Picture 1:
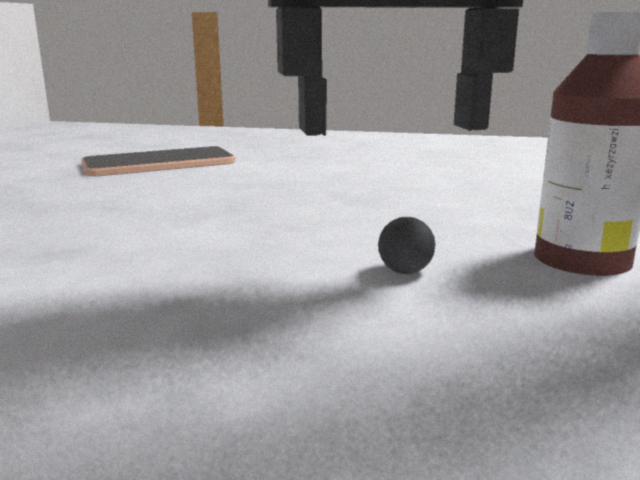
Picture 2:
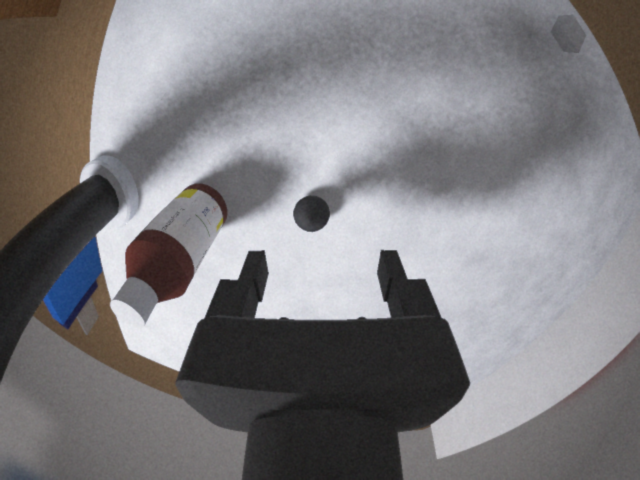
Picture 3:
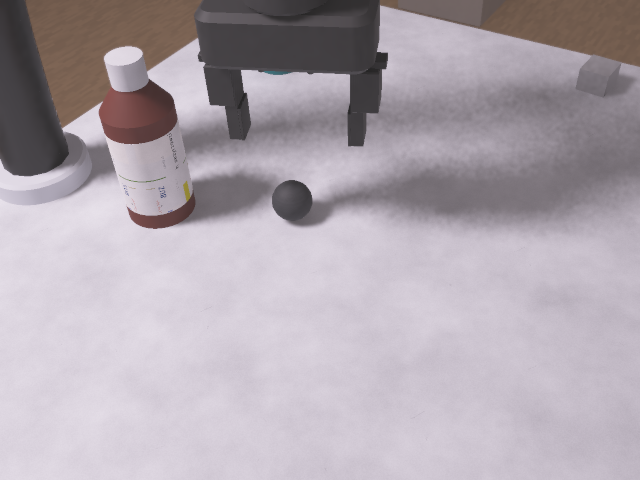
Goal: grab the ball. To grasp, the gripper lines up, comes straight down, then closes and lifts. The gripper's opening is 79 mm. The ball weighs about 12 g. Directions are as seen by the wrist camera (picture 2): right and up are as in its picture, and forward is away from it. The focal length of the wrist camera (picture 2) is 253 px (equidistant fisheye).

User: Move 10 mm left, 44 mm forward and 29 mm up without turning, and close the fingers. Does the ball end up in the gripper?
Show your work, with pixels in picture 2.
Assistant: Open fingertips: [266, 224] and [356, 224]
Their height above the table: 31 mm
Way in: clear.
The fingers overlap it by 2 mm from their tips.
They meet a corner or a slope.
That's too steep for friction to hold.
Answer: No.
